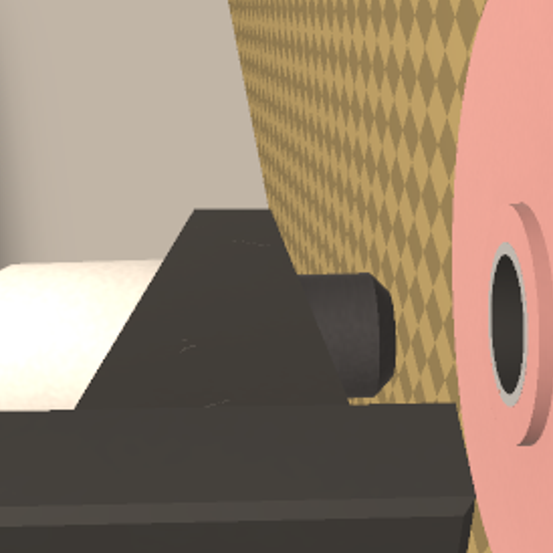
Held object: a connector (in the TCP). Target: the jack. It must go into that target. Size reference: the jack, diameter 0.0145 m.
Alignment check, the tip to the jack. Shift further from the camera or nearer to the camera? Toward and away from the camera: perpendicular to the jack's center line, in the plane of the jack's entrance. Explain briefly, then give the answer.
Tip at (389, 334), jack at (506, 324)
Gap along the axis ≈ 11.1 mm
Pushed straight in, it lands at (488, 331)
Its miss has a component of 18.3 px further from the camera
Scale that way ≈ 2.12 px/mm
Offset = 18.3 / 2.12 = 8.6 mm
Answer: nearer
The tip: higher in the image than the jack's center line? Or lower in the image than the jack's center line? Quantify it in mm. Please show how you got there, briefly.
Tip at (389, 334), jack at (506, 324)
Gap along the axis ≈ 11.1 mm
Pushed straight in, it lands at (488, 331)
Its miss has a component of 7.4 px toward the bottom of the picture
Scale that way ≈ 9.32 px/mm
Offset = 7.4 / 9.32 = 0.8 mm
Answer: lower, 0.8 mm
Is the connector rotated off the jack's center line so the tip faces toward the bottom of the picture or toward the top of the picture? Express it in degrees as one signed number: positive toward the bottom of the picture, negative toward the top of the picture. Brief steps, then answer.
Tip at (389, 334)
30 mm back along its center line: (117, 344)
If it were straight, that would be at (117, 339)
The difference has a component of 4.3 px toward the bottom of the picture
At about 9.15 px/mm, that's 4.3 / 9.15 = 0.5 mm
Its tail end leans asin(0.5 / 30) = 1° that way, so its tip points toward the top of the picture
Answer: -1
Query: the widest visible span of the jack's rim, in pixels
139 px
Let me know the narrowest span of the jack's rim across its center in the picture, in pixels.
33 px
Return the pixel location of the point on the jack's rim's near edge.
(524, 323)
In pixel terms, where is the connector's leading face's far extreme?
(383, 334)
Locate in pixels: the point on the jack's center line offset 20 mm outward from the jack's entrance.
(313, 328)
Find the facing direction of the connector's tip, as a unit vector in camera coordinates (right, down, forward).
[1.00, -0.03, 0.07]
